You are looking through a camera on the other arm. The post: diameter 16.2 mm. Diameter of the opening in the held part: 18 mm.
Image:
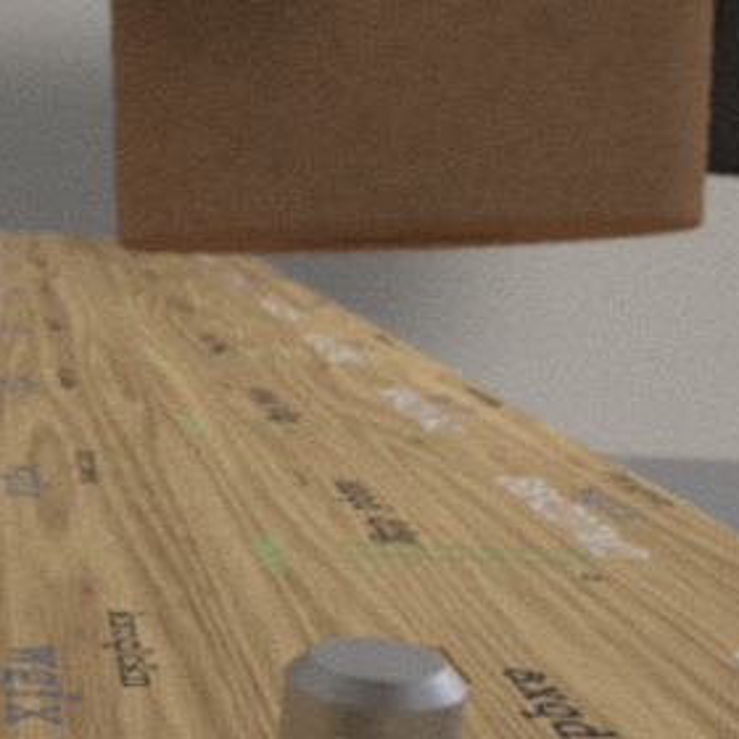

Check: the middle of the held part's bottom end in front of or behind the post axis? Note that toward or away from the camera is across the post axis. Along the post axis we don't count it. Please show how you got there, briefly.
Leading end at (401, 240), post at (376, 657)
Gap along the axis ≈ 36.1 mm
Pushed straight on, it lands at (355, 667)
Its miss has a component of 12.0 px toward the viewer
Scale that way ≈ 3.53 px/mm
Offset = 12.0 / 3.53 = 3.4 mm
Final answer: in front

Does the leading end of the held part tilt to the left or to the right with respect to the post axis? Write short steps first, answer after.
Leading end at (401, 240)
10 mm back along its center line: (401, 109)
If it were straight, that would be at (415, 108)
The difference has a component of 13.5 px to the left
At about 12.91 px/mm, that's 13.5 / 12.91 = 1.0 mm
Its top leans asin(1.0 / 10) = 6° that way, so its leading end points to the right
Final answer: right

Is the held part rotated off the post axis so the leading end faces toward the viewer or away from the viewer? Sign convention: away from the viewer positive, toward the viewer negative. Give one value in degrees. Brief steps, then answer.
If it were straight, the held part would be seen about 87° from end-on
It's seen about 93° from end-on
Its top leans 93 - 87 = 6° away from the viewer, so its leading end points toward the viewer
Final answer: -6

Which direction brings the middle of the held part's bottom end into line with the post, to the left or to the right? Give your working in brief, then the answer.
Leading end at (401, 240), post at (376, 657)
Gap along the axis ≈ 36.1 mm
Pushed straight on, it lands at (355, 667)
Its miss has a component of 20.5 px to the left
Scale that way ≈ 11.52 px/mm
Offset = 20.5 / 11.52 = 1.8 mm
Final answer: right

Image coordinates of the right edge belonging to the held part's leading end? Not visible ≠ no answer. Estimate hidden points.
(698, 229)

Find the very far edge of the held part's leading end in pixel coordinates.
(404, 251)

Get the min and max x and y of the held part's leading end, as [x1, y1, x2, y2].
[117, 220, 702, 254]

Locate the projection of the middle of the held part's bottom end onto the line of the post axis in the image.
(423, 239)
